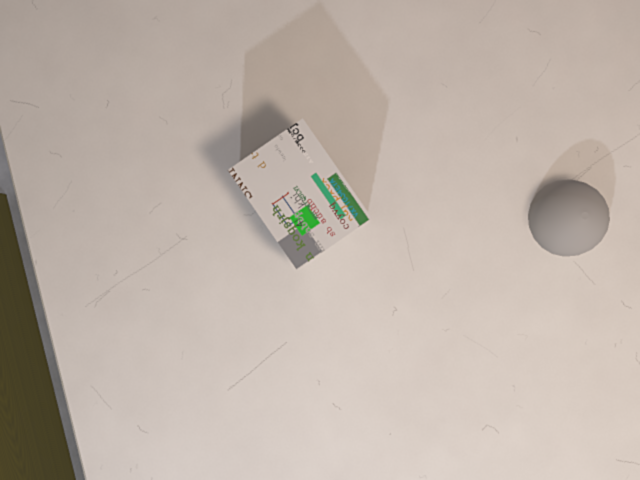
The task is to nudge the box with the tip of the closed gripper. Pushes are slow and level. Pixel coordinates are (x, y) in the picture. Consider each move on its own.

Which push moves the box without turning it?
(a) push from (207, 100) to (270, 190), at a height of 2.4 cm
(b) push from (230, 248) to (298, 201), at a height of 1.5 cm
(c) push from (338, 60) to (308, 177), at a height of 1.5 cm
(b)

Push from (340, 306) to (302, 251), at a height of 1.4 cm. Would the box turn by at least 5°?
Yes

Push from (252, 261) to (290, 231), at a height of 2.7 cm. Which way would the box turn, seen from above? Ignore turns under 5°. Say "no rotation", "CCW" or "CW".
CCW

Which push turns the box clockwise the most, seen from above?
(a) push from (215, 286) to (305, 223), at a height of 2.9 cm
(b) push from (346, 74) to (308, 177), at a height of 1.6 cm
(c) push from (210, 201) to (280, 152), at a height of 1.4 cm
(c)

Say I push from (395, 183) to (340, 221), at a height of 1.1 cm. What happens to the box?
It slides, and turns clockwise by about 25° (seen from above).

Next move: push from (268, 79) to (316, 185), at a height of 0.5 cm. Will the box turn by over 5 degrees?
Yes

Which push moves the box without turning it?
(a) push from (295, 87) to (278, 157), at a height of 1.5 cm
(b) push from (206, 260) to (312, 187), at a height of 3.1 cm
(b)
